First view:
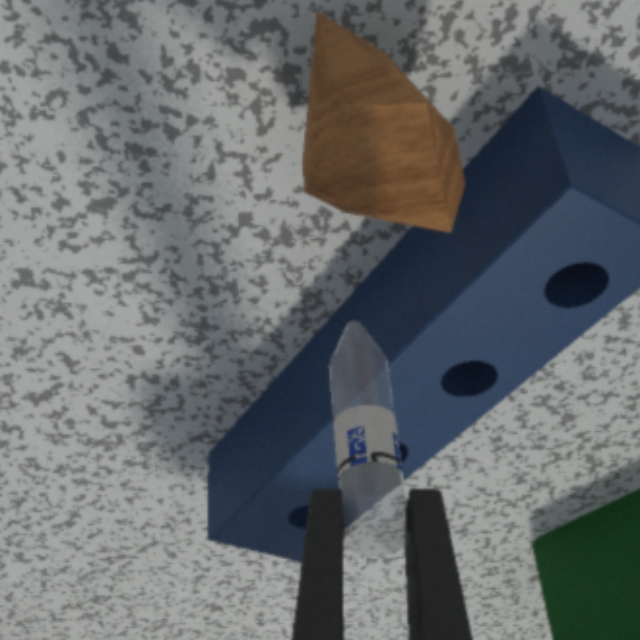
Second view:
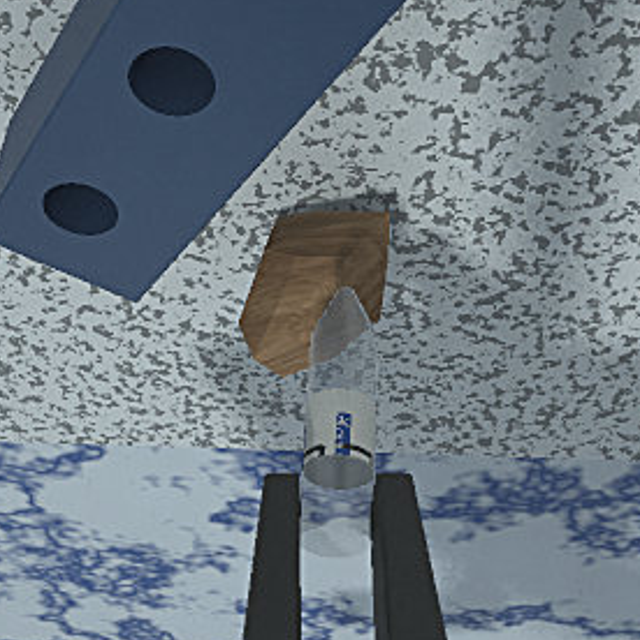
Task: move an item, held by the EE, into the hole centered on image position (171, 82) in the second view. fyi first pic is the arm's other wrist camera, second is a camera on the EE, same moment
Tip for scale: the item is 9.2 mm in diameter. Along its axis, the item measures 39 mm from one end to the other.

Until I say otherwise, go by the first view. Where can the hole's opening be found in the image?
(469, 379)
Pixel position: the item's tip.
(354, 325)
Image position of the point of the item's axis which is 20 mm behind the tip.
(364, 425)
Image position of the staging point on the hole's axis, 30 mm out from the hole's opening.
(495, 513)
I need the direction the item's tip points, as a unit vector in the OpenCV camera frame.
[-0.07, -0.81, 0.59]
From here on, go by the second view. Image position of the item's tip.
(346, 291)
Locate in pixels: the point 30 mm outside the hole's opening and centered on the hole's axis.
(138, 265)
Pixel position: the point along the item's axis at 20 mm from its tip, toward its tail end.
(340, 409)
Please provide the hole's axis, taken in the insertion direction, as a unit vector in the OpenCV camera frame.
[0.07, -0.84, 0.54]
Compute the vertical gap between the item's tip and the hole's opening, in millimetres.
9.8
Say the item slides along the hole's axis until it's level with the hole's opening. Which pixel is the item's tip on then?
(348, 239)
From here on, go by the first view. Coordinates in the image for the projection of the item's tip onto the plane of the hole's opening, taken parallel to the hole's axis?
(349, 281)
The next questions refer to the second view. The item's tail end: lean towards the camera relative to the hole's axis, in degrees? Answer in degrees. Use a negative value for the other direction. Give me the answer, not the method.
0
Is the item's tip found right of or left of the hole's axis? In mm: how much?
26.0 mm right
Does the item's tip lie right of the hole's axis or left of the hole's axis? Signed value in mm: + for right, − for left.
26.0
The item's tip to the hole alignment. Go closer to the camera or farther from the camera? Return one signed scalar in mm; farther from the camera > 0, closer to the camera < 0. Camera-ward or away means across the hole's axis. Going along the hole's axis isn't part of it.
-25.6
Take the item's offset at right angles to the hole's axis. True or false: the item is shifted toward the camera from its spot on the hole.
False
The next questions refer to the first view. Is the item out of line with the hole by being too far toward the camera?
Yes
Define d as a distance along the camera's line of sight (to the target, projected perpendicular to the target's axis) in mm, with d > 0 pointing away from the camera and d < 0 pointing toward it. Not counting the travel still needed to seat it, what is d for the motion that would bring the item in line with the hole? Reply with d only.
31.6
